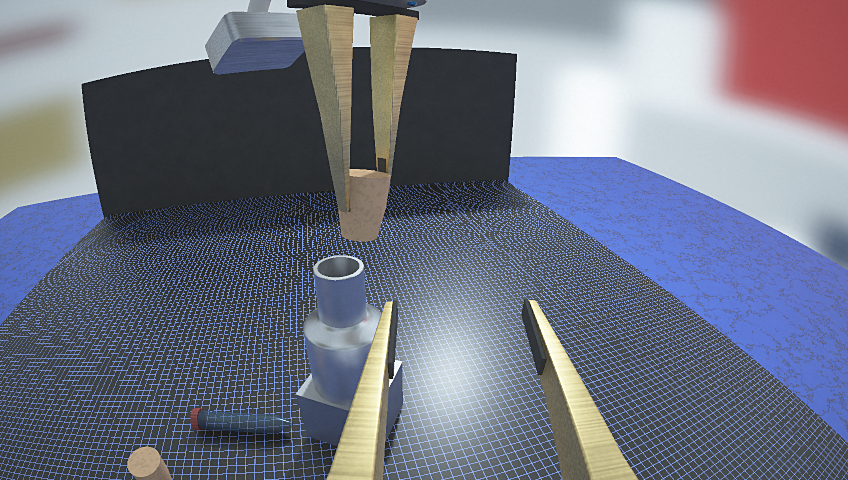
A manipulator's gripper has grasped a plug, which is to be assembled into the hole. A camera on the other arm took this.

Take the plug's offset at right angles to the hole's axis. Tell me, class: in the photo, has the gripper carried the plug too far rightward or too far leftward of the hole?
It has carried it too far rightward.

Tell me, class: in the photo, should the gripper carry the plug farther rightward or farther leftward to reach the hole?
It should carry it farther leftward.

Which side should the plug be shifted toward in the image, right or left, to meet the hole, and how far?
Left, 15 mm

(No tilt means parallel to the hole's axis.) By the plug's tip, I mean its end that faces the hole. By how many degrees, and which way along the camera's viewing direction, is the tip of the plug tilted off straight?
6° toward the camera

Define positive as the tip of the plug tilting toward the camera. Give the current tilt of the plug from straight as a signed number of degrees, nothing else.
6

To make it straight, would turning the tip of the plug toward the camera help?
No

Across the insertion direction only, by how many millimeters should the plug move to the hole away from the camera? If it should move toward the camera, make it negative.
+20 mm

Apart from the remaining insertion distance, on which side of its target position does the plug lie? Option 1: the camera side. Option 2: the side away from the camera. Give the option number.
1

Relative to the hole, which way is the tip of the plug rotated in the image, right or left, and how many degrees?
Left, 7 degrees

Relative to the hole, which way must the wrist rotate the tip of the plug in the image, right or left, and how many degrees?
Right, 7 degrees
